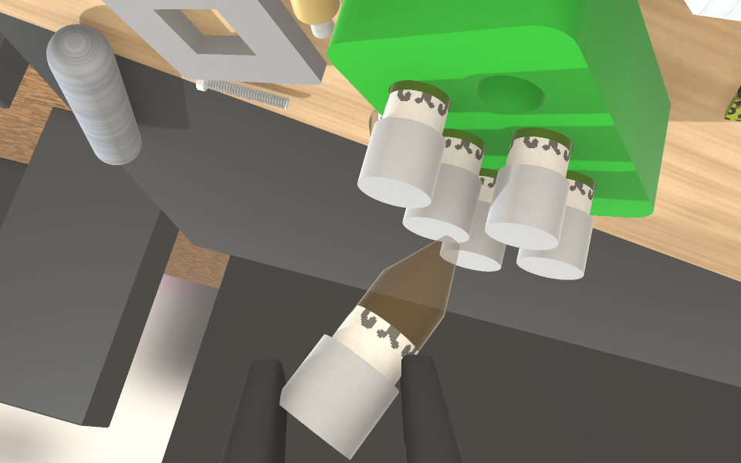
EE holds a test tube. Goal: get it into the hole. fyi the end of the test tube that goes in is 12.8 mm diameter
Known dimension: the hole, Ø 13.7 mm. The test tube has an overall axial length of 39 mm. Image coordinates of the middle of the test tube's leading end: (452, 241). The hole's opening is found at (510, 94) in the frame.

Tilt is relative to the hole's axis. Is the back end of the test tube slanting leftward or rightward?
It slants leftward.
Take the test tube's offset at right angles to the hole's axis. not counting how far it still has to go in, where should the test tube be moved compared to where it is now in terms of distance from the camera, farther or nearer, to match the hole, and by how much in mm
farther, 8.1 mm
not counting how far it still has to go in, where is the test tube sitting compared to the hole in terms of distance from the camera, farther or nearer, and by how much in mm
nearer, 8.1 mm
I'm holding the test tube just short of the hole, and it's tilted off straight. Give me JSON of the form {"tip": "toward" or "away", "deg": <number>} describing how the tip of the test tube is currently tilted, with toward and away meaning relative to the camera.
{"tip": "away", "deg": 2}
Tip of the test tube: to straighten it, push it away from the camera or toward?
Toward
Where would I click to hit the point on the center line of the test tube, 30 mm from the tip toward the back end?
(346, 382)
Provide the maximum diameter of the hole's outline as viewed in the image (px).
71 px
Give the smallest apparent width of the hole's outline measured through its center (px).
34 px
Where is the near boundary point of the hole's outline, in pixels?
(514, 76)
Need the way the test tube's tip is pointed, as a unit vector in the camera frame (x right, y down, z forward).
[0.60, -0.76, 0.24]
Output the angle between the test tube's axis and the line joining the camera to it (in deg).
73°
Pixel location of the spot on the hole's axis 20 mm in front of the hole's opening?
(488, 187)
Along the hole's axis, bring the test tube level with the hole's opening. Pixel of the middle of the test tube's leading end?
(494, 69)
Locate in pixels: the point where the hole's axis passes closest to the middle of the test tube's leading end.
(471, 259)
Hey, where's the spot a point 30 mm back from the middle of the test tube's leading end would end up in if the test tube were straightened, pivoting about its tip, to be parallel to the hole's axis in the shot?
(410, 414)
